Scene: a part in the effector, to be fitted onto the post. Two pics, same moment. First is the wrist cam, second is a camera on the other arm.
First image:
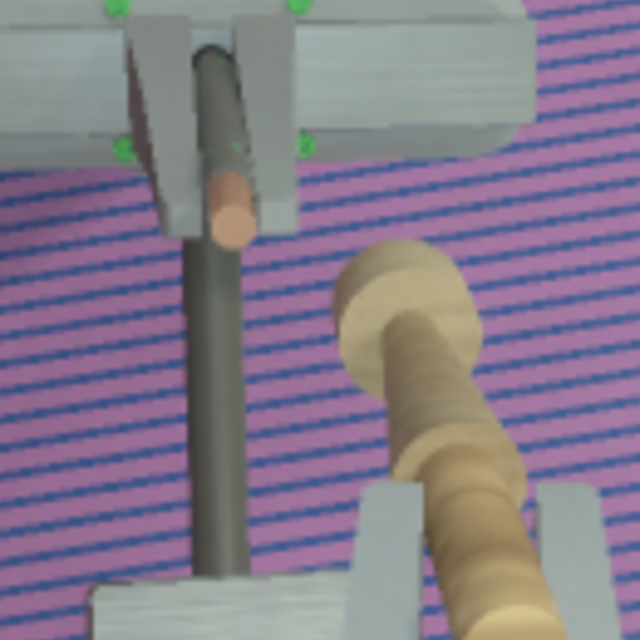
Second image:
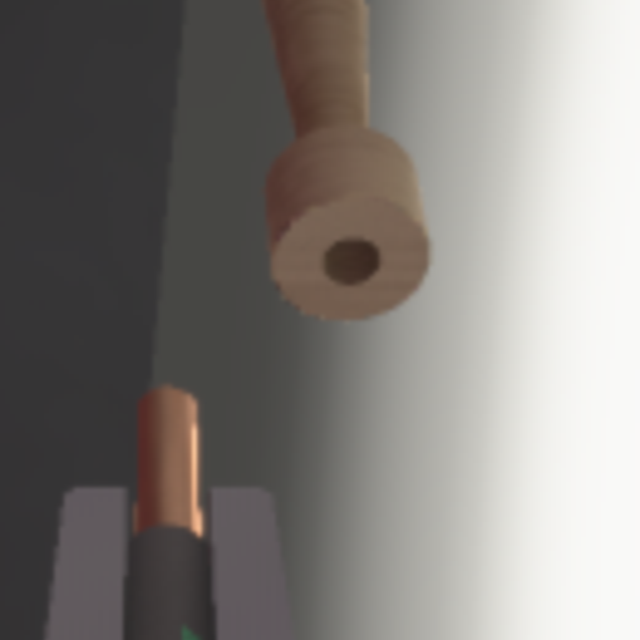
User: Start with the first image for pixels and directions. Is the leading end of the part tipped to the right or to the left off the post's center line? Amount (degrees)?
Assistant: 0°

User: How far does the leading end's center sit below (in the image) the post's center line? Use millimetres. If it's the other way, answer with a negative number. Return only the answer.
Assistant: 6

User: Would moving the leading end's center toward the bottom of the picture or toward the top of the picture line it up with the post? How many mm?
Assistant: 6 mm up

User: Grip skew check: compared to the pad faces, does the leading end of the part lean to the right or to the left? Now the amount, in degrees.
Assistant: 8° left

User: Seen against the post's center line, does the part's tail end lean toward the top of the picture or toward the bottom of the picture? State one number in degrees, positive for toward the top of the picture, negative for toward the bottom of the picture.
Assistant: -2
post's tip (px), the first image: (233, 227)
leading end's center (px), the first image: (399, 303)
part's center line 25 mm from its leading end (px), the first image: (423, 375)
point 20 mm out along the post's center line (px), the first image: (239, 268)
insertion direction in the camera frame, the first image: [-0.13, -0.32, 0.94]
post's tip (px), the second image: (166, 409)
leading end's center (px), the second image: (351, 261)
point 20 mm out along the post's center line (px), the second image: (164, 287)
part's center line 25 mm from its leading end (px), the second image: (331, 123)
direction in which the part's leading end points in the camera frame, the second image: [0.01, 0.65, -0.76]
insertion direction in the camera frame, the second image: [0.00, 0.62, -0.78]
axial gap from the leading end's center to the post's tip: 16 mm
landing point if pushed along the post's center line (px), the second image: (365, 361)
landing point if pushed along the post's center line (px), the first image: (385, 269)
